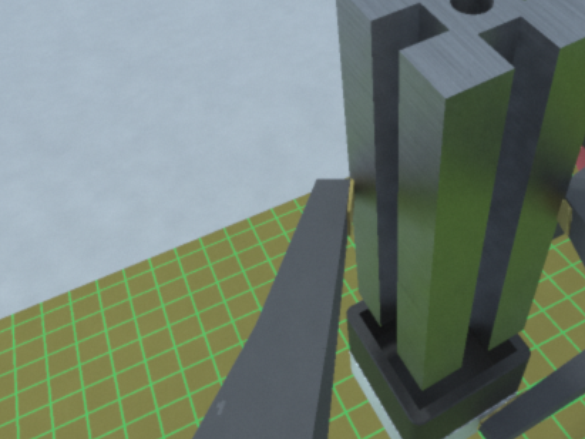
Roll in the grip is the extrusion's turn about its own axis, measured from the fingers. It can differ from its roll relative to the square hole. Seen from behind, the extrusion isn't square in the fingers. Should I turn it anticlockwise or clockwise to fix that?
clockwise
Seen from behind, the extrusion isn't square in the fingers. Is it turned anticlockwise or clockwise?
anticlockwise
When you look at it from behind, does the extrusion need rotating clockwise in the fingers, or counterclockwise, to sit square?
clockwise
